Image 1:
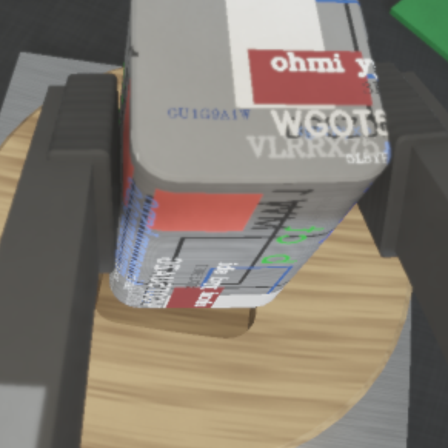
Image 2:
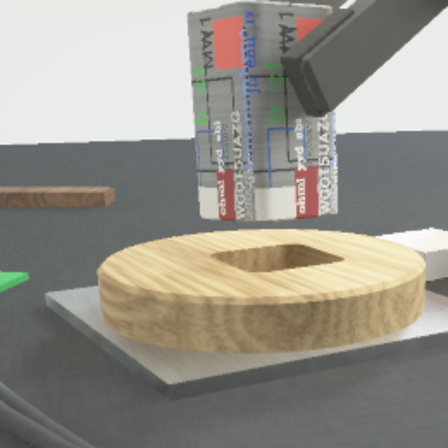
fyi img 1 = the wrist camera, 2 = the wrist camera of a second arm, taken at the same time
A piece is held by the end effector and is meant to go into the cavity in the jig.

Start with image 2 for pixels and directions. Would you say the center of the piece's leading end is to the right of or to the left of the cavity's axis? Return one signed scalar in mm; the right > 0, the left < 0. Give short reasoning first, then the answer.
Bottom at [269, 216], cavity at [276, 257]
Gap along the axis ≈ 14.3 mm
Pushed straight in, it lands at [270, 256]
Its miss has a component of 6.2 px to the left
Scale that way ≈ 2.83 px/mm
Offset = 6.2 / 2.83 = 2.2 mm
=> -2.2

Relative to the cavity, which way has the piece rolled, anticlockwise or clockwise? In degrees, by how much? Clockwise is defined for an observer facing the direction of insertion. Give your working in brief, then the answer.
Across its bottom, its midline runs from [226, 220] to [309, 212]
Matched to the cavity, that would run from [221, 220] to [314, 212]
So it's rolled about 10° anticlockwise
=> 10° anticlockwise

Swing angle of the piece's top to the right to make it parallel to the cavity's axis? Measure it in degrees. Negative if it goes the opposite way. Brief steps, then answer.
Bottom at [269, 216]
50 mm back along its center line: [261, 63]
If it were straight, that would be at [264, 63]
The difference has a component of 2.5 px to the left
At about 3.02 px/mm, that's 2.5 / 3.02 = 0.8 mm
Its top leans asin(0.8 / 50) = 1° that way, so its bottom points to the right
=> 1

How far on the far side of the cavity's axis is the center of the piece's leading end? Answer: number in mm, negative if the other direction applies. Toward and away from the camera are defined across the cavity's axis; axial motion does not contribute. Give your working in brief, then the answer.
Image 2: bottom at [269, 216], cavity at [276, 257]
Image 1: bottom at [194, 229], cavity at [181, 256]
Let g be the gap along the axis, d the offset away from image 2's camera, and s the offset to the right in image 2
s ≈ -2.2 mm
In image 2 it looks 14.1 mm out along the axis: 0.98 g + 0.21 d = 14.1
In image 1 it looks 1.7 mm across the axis (right is positive): 0.89 d - 0.46 s = 1.7
Solving: g = 14.2 mm, d = 0.8 mm
=> 0.8
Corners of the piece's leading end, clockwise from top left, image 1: [114, 155], [265, 159], [278, 303], [111, 304]
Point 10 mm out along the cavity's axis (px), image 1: [184, 241]
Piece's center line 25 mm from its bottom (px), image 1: [212, 183]
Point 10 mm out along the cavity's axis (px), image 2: [275, 228]
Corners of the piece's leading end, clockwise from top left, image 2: [196, 218], [278, 210], [342, 214], [258, 223]
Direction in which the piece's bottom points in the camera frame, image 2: [0.03, 0.96, 0.28]
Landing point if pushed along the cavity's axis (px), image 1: [189, 251]

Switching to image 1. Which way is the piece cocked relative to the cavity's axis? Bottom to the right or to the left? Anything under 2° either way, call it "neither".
Left

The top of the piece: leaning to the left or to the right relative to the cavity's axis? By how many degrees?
5° right

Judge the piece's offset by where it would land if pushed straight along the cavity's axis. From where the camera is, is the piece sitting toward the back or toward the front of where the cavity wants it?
back

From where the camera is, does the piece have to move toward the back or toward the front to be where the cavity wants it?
front
